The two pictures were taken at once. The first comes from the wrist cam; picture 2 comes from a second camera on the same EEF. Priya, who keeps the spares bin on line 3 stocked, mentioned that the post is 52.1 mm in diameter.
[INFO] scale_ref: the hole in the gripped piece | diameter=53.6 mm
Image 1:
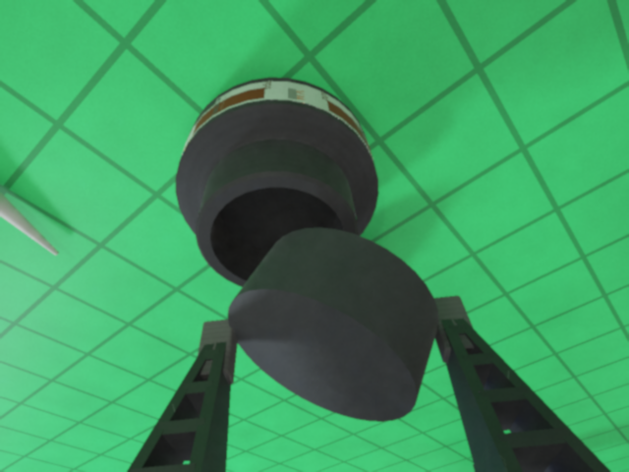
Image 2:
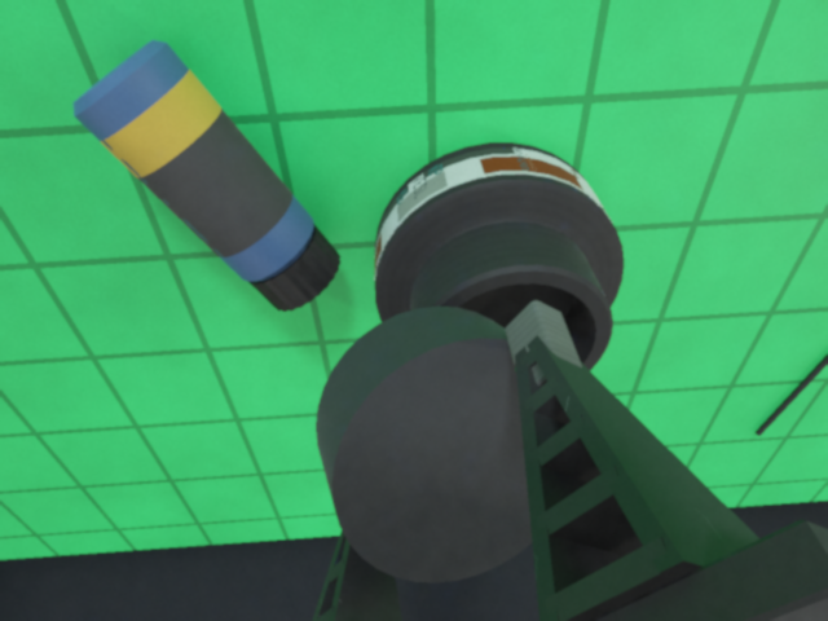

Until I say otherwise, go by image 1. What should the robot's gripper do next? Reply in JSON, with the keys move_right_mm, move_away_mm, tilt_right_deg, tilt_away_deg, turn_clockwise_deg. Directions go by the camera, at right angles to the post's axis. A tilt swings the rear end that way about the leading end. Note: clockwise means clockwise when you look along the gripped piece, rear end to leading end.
{"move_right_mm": -20.8, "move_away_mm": -13.4, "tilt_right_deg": 28, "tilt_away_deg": -2, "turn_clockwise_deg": 0}
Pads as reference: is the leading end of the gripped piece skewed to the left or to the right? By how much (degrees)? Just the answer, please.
28° right
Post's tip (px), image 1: (278, 242)
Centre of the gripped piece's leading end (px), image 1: (347, 297)
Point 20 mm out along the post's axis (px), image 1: (277, 289)
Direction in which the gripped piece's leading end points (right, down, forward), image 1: [0.43, -0.63, 0.65]
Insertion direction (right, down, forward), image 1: [-0.05, -0.66, 0.75]
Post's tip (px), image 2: (513, 347)
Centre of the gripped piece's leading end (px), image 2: (429, 415)
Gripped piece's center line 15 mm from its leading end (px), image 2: (451, 445)
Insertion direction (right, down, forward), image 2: [-0.05, -0.66, 0.75]
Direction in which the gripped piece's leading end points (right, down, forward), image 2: [-0.30, -0.27, 0.92]
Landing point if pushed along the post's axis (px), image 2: (425, 374)
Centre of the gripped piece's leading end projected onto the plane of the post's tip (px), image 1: (342, 266)
